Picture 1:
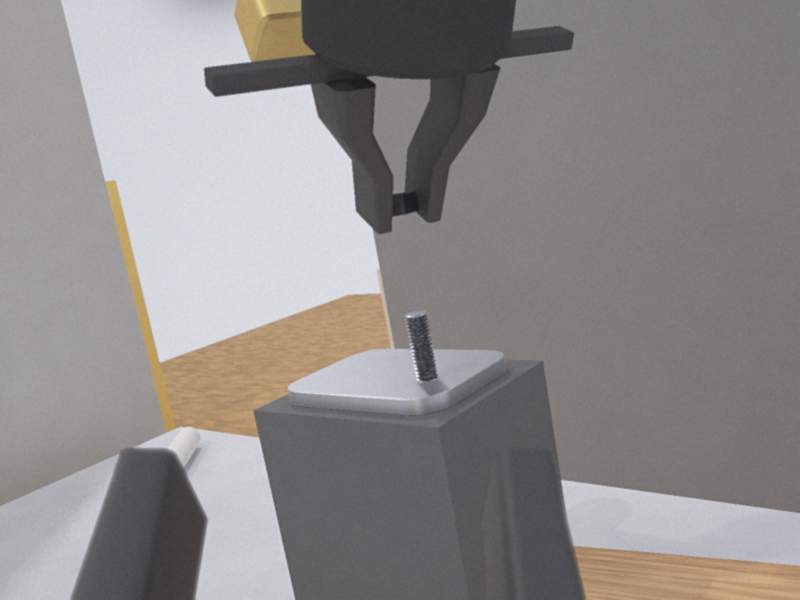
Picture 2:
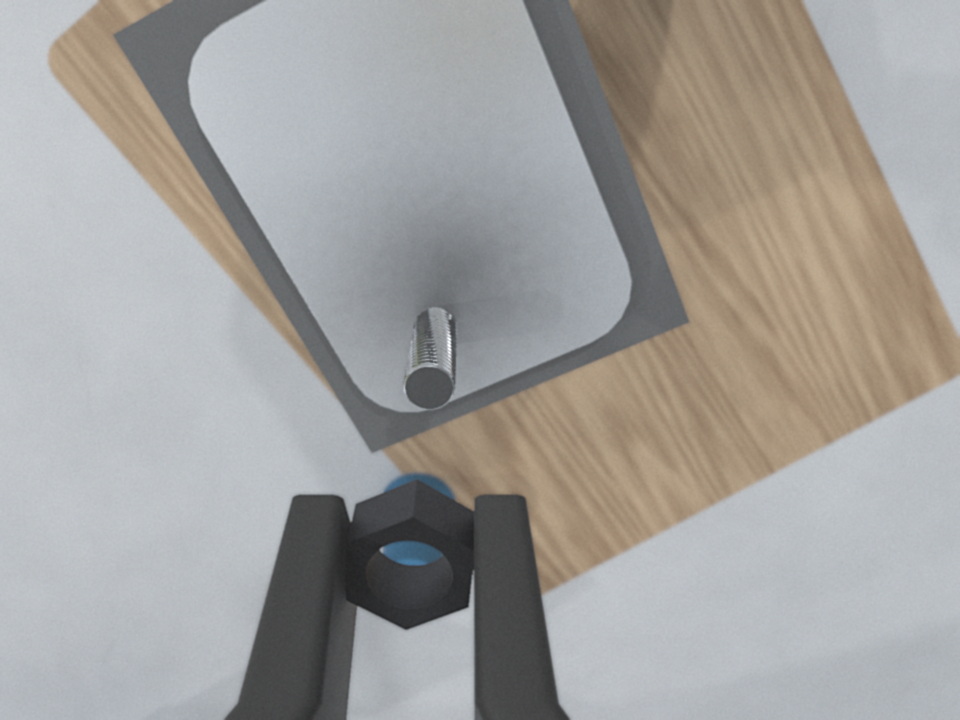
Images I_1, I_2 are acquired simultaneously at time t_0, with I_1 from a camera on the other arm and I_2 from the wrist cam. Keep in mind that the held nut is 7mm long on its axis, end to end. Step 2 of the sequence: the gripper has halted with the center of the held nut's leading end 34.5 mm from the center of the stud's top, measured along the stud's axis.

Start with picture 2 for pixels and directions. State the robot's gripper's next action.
It's lined up and straight, so push it straight on.
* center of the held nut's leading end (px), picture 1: (397, 214)
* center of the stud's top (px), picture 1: (415, 313)
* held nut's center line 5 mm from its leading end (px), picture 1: (395, 199)
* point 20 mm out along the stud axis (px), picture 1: (405, 256)
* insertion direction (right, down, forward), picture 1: [0.18, 0.97, 0.17]
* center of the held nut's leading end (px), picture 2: (413, 533)
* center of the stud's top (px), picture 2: (429, 388)
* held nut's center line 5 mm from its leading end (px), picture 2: (410, 564)
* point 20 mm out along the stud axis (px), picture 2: (421, 460)
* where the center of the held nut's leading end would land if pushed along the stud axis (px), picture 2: (429, 388)
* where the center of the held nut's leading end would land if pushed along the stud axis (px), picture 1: (415, 313)
